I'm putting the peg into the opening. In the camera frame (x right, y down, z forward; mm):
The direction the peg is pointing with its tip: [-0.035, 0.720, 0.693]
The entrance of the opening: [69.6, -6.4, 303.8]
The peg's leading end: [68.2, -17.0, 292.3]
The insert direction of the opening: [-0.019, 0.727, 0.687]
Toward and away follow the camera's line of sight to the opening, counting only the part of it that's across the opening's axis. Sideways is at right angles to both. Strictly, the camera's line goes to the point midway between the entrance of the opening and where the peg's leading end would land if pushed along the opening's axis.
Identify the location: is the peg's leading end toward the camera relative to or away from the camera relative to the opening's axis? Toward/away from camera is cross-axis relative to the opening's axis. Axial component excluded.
Toward
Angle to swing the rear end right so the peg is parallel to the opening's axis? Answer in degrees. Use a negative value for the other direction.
-1
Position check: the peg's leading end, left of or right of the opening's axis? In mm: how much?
Left, 1.2 mm
